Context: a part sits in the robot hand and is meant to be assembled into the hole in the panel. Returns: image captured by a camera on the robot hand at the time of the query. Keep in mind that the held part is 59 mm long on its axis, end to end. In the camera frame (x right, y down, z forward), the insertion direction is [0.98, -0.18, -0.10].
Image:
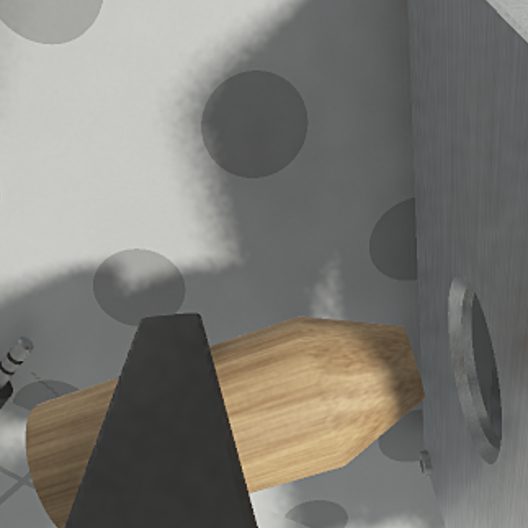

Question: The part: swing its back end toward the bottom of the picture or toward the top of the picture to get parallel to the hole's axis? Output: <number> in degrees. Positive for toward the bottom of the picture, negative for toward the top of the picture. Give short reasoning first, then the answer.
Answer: Tip at (414, 362)
50 mm back along its center line: (115, 456)
If it were straight, that would be at (96, 423)
The difference has a component of 35.9 px toward the bottom of the picture
At about 6.22 px/mm, that's 35.9 / 6.22 = 5.8 mm
Its back end leans asin(5.8 / 50) = 7° that way, so its tip points toward the top of the picture
Answer: -7
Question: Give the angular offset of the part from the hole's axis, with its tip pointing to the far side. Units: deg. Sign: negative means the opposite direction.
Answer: -6
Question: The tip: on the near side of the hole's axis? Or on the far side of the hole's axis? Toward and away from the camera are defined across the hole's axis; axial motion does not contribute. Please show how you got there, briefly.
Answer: Tip at (414, 362), hole at (472, 370)
Gap along the axis ≈ 8.9 mm
Pushed straight in, it lands at (473, 350)
Its miss has a component of 4.5 px to the near side
Scale that way ≈ 1.47 px/mm
Offset = 4.5 / 1.47 = 3.1 mm
Answer: near side
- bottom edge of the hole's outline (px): (486, 450)
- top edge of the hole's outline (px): (458, 288)
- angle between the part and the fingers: 90°
